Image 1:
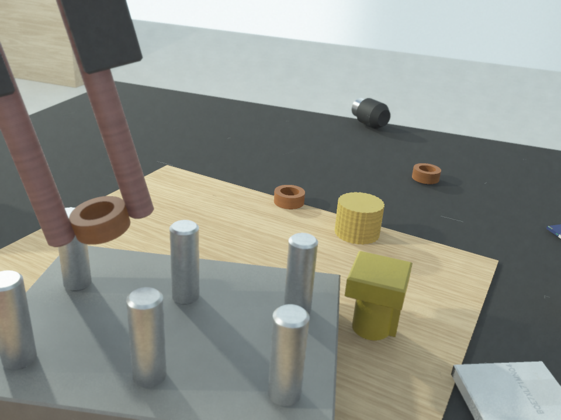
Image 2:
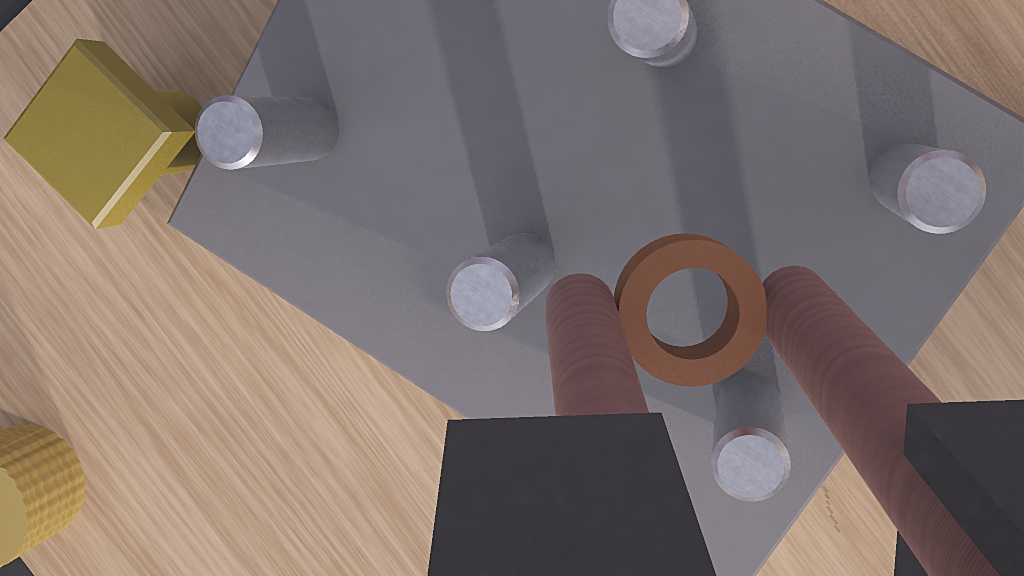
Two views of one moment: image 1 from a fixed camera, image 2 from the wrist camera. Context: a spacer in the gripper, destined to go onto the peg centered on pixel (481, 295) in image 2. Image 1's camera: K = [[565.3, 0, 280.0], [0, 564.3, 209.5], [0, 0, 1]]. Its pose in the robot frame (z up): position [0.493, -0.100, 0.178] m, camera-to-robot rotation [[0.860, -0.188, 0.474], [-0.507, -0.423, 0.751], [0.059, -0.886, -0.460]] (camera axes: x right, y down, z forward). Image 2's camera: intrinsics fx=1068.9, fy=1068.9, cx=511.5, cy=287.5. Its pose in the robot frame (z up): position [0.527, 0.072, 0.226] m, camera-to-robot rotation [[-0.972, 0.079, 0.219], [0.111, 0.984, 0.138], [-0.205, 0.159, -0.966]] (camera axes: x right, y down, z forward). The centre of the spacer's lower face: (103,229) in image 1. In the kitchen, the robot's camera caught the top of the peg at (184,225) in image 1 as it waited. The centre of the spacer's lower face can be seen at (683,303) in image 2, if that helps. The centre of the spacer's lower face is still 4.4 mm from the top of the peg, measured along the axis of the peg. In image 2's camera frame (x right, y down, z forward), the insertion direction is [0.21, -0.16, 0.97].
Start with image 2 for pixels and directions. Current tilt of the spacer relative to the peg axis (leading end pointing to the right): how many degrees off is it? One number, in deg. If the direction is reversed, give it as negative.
-12
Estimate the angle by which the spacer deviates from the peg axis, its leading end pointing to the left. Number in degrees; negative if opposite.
+12
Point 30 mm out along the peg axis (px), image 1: (182,159)
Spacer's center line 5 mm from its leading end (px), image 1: (100,218)
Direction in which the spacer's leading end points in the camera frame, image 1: [0.13, 0.84, 0.53]
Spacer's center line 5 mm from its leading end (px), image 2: (688,309)
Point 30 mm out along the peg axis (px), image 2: (429,332)
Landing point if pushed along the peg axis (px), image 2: (684,298)
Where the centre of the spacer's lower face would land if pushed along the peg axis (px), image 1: (104,238)
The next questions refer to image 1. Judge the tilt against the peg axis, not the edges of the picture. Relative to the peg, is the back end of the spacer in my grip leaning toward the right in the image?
No
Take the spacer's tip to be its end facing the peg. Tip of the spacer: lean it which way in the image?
Left
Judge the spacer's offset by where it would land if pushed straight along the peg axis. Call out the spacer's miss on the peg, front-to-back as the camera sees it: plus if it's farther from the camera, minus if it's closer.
-6.5 mm
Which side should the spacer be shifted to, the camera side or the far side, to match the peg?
The far side, 6.5 mm.
